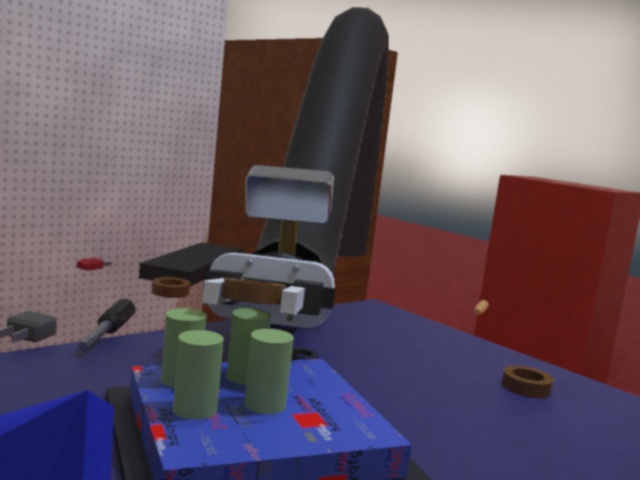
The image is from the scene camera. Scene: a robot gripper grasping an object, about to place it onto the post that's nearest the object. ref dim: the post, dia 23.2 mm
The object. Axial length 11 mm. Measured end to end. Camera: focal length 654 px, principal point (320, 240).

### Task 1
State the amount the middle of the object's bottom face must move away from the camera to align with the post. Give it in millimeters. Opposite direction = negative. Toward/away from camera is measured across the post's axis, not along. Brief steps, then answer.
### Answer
Bottom at (252, 300), post at (251, 313)
Gap along the axis ≈ 8.7 mm
Pushed straight on, it lands at (251, 314)
Its miss has a component of 0.7 px towards the camera
Scale that way ≈ 0.49 px/mm
Offset = 0.7 / 0.49 = 1.4 mm
=> 1.4
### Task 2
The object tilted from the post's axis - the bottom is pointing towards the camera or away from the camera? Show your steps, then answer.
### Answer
If it were straight, the object would be seen about 74° from end-on
It's seen about 86° from end-on
Its back end leans 86 - 74 = 12° away from the camera, so its bottom points towards the camera
=> towards
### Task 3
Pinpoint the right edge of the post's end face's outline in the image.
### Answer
(271, 315)
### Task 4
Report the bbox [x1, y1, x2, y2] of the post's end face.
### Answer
[232, 308, 270, 319]
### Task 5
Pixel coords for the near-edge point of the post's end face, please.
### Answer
(251, 319)
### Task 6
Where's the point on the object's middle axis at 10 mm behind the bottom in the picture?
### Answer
(254, 283)
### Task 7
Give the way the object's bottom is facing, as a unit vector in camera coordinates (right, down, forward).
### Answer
[-0.12, 0.99, -0.03]
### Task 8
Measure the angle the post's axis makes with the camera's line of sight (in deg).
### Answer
73 degrees
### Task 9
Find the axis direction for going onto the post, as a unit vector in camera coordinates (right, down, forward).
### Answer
[-0.11, 0.98, 0.17]
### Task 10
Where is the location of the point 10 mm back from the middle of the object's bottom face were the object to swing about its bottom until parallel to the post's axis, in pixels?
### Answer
(254, 284)
